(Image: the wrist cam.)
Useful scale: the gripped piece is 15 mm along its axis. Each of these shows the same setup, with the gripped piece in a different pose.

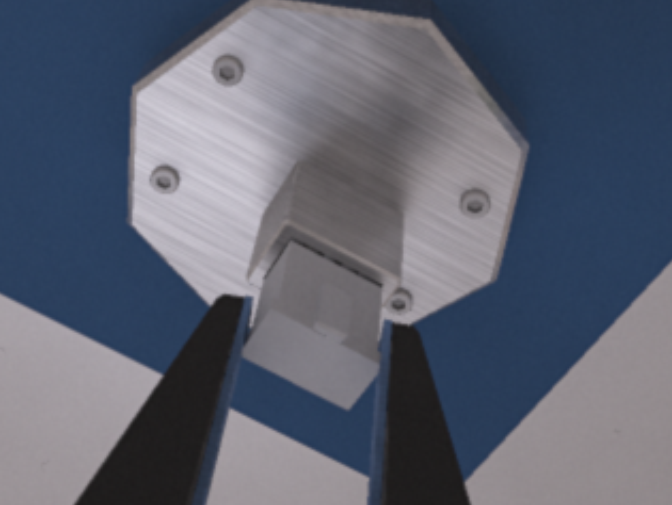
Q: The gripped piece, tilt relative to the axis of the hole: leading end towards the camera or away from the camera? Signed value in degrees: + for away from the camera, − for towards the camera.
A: 0

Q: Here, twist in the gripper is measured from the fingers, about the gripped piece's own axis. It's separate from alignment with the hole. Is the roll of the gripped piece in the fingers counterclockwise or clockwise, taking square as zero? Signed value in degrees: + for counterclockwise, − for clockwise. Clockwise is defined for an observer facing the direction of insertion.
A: -22

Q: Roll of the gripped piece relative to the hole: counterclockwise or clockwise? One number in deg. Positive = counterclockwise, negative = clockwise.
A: 0

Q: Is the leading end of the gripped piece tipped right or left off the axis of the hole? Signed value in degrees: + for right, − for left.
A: 0

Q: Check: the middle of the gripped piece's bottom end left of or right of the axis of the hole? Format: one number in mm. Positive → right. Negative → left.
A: 0.0
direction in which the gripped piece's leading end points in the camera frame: [0.14, -0.47, 0.87]

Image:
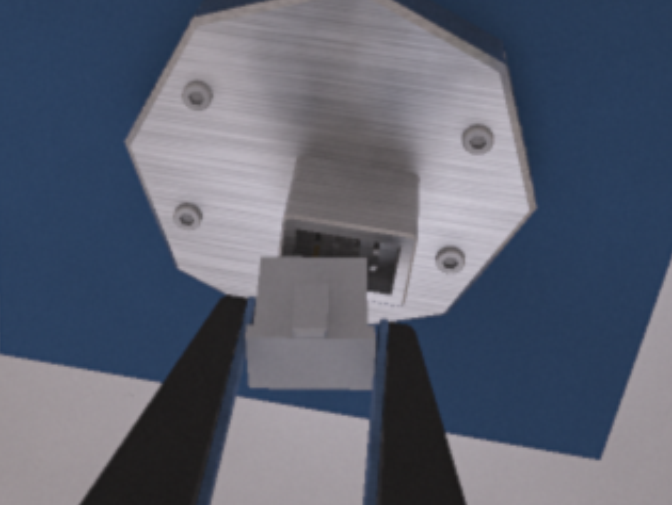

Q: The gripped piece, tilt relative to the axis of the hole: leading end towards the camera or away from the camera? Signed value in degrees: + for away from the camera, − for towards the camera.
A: -4

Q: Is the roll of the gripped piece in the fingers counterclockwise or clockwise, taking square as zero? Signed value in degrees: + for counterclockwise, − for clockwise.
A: 8

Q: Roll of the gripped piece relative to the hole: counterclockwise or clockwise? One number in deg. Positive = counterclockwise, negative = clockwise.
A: 8

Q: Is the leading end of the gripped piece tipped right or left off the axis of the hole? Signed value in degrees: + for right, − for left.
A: -5

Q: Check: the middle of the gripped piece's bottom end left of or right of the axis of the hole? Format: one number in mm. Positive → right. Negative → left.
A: -3.5
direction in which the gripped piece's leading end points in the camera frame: [0.06, -0.55, 0.83]

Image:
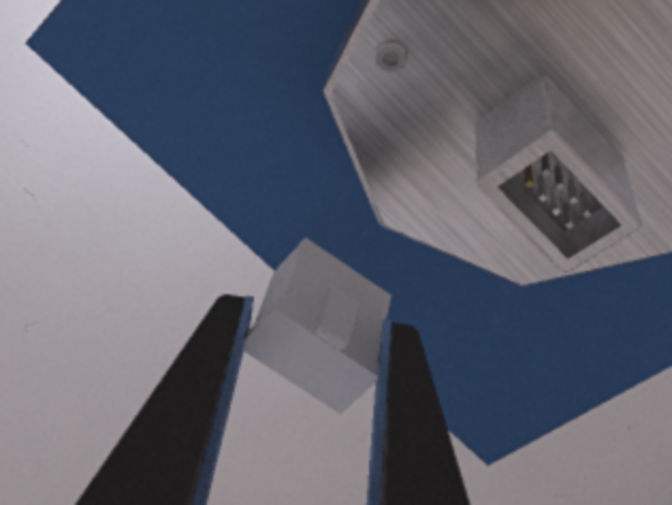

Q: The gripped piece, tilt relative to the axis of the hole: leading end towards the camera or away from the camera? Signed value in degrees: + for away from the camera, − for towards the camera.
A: -2

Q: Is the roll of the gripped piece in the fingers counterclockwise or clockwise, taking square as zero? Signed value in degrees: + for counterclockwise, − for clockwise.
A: -27

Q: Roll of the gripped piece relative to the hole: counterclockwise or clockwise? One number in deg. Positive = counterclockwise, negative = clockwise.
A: 12

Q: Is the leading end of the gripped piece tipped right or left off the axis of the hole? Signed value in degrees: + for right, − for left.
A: 5

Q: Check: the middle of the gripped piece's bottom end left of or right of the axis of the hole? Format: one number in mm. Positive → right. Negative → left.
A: -26.9
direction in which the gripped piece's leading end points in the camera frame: [0.23, -0.51, 0.83]
